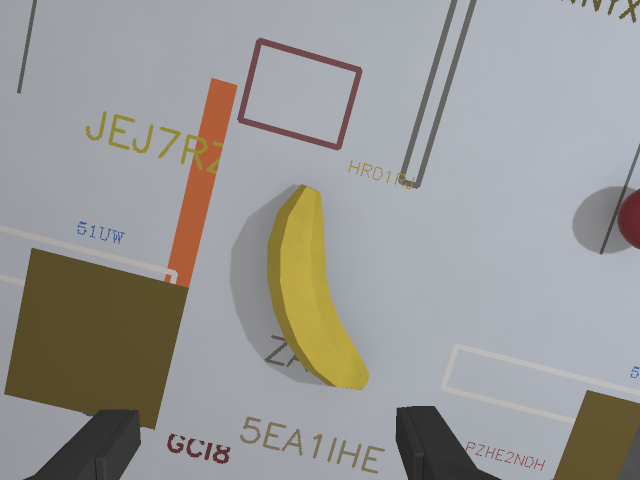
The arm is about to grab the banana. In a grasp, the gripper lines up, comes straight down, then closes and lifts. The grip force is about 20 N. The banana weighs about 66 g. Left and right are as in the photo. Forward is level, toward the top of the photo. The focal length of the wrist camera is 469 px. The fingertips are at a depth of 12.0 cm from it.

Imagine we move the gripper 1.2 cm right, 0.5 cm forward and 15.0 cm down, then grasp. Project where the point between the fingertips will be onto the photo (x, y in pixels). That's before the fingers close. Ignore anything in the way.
(311, 275)

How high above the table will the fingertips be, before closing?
1.2 cm

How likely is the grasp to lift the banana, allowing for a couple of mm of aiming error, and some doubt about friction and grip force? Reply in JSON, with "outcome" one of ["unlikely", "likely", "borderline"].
{"outcome": "borderline"}
